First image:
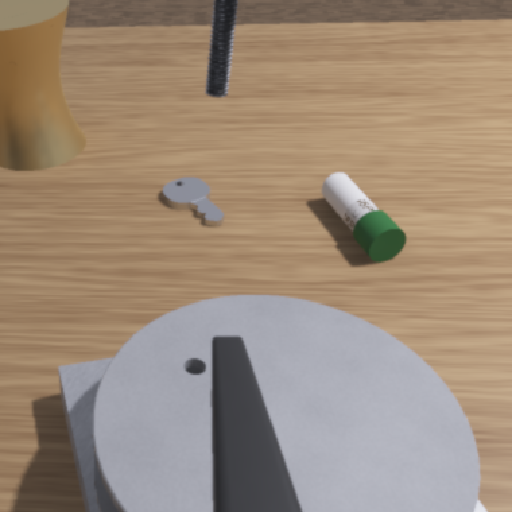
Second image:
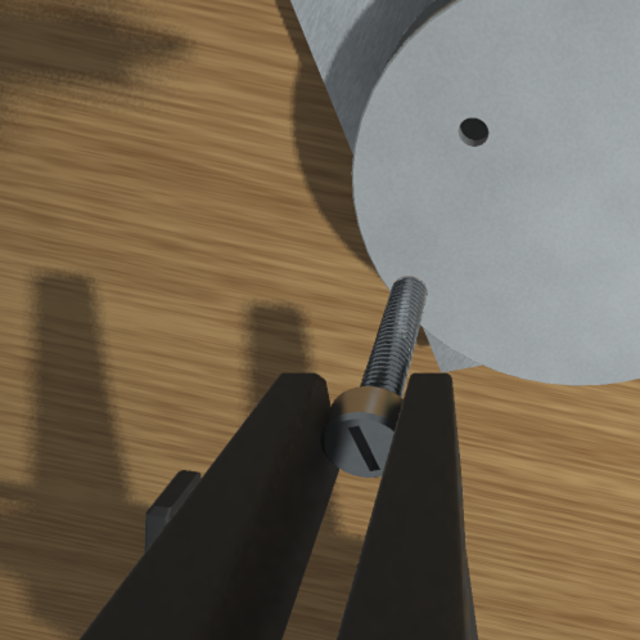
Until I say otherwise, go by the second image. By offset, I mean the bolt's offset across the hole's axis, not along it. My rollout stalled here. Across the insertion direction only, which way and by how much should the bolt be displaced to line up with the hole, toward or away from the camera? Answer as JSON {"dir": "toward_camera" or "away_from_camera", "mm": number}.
{"dir": "away_from_camera", "mm": 7.7}
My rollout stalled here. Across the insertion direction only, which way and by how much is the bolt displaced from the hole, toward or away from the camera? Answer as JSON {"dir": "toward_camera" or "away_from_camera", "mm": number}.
{"dir": "toward_camera", "mm": 7.7}
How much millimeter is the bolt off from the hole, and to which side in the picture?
3.3 mm to the left
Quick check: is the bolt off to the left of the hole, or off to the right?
It's off to the left.
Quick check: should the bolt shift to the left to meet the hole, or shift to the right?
It should shift to the right.
